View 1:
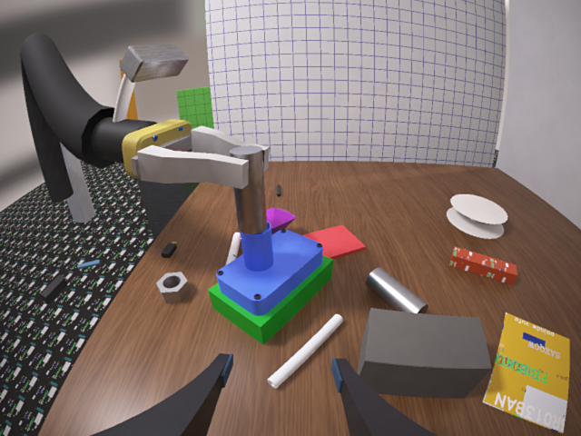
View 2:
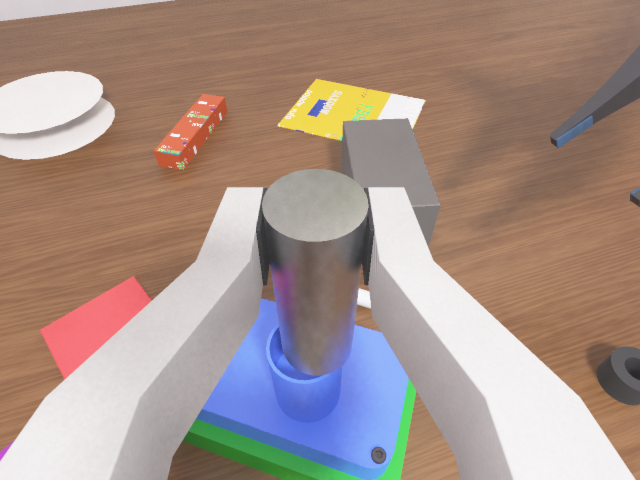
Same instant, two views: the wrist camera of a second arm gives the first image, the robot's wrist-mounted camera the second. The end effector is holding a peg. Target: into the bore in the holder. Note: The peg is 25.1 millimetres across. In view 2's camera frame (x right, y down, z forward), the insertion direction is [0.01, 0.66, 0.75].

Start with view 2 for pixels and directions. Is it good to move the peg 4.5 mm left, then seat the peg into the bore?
Yes. It's already straight, so go ahead.
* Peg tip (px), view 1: (252, 226)
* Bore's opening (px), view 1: (255, 226)
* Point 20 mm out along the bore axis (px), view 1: (253, 206)
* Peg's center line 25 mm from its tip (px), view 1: (250, 200)
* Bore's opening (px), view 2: (304, 346)
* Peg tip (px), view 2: (317, 341)
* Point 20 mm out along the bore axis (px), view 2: (302, 317)
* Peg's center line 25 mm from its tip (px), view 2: (316, 302)
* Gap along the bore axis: 3.0 mm
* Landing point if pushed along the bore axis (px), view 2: (317, 345)
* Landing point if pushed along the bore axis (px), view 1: (253, 229)
